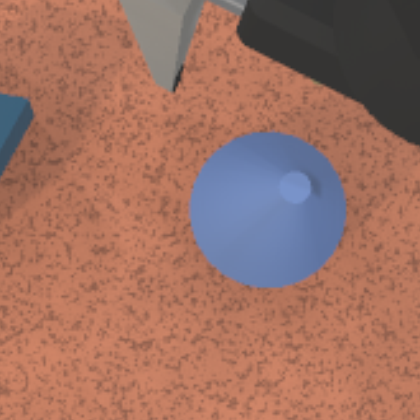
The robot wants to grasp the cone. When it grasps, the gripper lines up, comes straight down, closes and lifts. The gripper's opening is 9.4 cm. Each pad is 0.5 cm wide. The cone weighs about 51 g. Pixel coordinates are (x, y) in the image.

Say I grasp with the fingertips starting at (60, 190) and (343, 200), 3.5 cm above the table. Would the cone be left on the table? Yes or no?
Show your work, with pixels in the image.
Way in: clear.
The fingers overlap it by 1.9 cm from their tips.
Width at the pads: 2.6 cm
Once gripped, the pads press on it about 25° from head-on.
Weight: about 51 g
Center of mass: (275, 203), 0.1 cm horizontally from the middle of where it's gripped
The pads can hold that.
Answer: No
